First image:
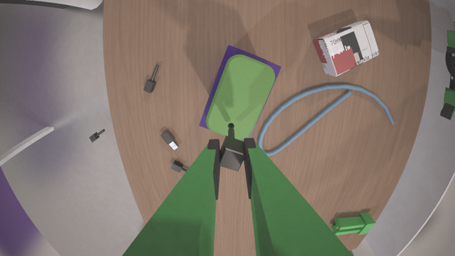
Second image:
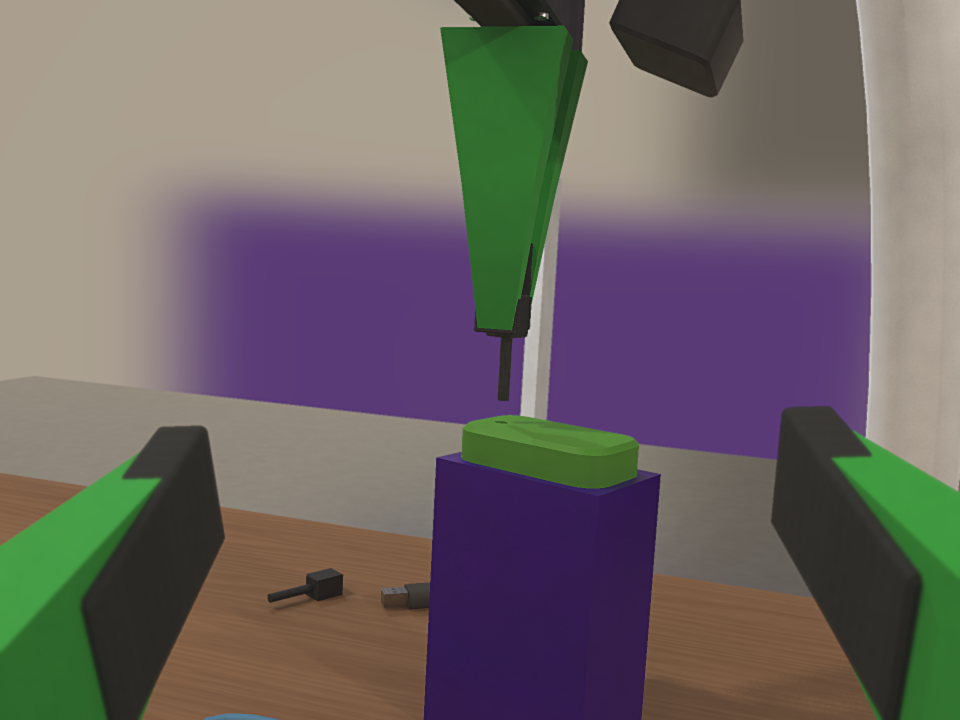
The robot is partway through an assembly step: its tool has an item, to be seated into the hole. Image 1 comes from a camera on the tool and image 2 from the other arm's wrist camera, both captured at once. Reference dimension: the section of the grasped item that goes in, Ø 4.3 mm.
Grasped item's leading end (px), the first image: (231, 130)
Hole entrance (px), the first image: (231, 126)
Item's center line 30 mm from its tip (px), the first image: (231, 151)
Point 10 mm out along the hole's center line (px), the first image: (231, 131)
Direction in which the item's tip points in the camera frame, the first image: [0.00, -0.37, 0.93]
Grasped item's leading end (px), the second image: (503, 400)
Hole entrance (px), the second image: (502, 422)
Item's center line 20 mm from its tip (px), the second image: (506, 346)
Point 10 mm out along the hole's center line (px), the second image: (503, 395)
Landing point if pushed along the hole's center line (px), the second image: (501, 422)
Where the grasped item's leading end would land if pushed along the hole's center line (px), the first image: (231, 126)
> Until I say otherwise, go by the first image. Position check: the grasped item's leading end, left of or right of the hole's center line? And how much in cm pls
0.00 cm
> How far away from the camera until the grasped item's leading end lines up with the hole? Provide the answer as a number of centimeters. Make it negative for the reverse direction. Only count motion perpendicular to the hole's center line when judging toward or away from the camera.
0.00
